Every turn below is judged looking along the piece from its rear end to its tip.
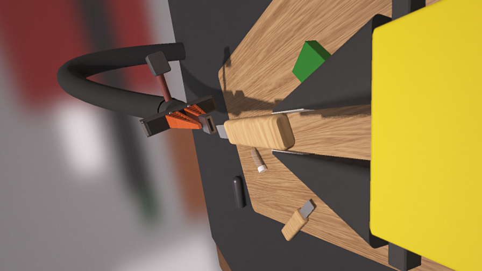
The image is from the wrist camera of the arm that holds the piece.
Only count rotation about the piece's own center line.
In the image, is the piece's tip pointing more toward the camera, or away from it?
Away
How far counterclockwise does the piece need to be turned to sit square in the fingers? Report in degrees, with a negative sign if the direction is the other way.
-22
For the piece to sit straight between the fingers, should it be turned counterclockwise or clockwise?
Clockwise
